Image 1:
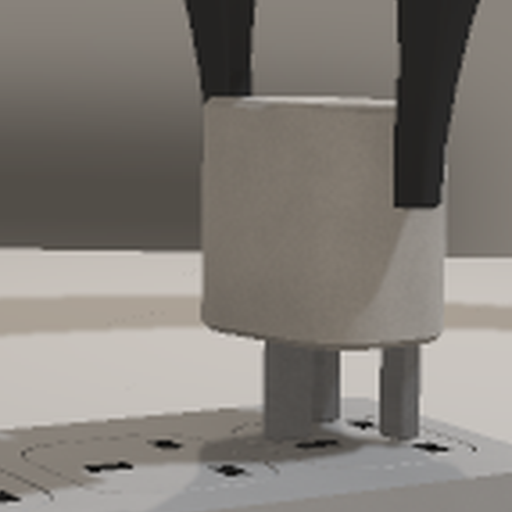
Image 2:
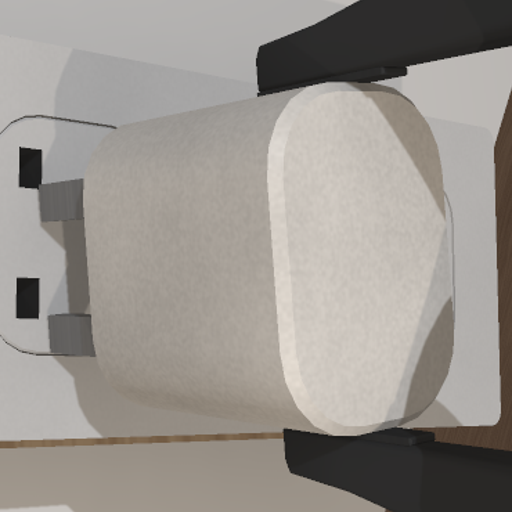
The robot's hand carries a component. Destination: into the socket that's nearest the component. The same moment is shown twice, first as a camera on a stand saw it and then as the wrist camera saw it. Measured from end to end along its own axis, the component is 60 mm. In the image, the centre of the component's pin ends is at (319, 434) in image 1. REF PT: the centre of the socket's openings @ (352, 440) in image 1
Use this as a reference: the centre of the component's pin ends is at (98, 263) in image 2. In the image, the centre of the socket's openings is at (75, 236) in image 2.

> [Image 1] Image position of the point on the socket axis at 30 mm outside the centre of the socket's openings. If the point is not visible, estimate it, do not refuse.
(358, 276)
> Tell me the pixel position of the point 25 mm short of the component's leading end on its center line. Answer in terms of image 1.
(321, 297)
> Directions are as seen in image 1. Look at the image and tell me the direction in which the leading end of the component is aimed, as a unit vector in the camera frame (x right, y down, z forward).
[-0.02, 1.00, 0.09]
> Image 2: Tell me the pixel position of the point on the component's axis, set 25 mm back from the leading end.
(192, 261)
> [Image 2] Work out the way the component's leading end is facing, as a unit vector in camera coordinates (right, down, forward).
[-0.52, 0.05, 0.85]
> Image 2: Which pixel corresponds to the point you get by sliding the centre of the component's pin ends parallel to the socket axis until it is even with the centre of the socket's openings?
(96, 264)
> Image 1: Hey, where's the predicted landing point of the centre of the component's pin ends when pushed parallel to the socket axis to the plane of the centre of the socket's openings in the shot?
(319, 437)
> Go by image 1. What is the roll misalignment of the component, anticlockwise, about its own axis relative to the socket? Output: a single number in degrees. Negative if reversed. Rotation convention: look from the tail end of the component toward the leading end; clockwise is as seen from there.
7
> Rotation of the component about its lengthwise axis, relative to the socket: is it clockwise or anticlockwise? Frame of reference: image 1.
anticlockwise
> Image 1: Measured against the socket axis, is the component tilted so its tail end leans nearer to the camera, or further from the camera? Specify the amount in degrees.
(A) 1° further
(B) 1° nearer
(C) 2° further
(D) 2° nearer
C
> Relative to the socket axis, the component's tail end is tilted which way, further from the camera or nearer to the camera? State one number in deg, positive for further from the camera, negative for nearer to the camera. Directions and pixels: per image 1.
2
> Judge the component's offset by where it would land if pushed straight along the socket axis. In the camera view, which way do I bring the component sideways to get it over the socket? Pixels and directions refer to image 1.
To the right
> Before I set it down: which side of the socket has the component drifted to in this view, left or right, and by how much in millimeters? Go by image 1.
Left, 6 millimeters
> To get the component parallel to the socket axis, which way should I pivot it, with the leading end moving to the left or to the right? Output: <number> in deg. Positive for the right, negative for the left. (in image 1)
-1
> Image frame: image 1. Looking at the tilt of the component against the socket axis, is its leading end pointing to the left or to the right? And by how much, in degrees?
1° right
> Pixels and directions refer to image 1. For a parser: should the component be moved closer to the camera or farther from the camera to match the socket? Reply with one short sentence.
It should be moved closer to the camera.
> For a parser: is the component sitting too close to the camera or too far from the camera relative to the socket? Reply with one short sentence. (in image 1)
It is too far from the camera.
